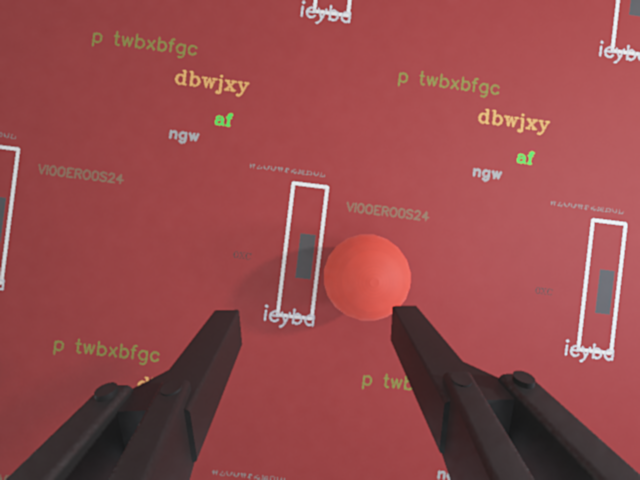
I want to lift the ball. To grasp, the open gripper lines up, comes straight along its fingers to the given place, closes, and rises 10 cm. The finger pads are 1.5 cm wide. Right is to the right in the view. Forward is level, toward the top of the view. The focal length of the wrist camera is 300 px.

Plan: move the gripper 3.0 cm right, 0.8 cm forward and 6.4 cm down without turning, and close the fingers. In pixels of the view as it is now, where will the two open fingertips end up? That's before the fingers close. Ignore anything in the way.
[317, 282] and [414, 280]

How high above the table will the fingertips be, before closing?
3.0 cm

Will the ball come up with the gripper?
Yes.
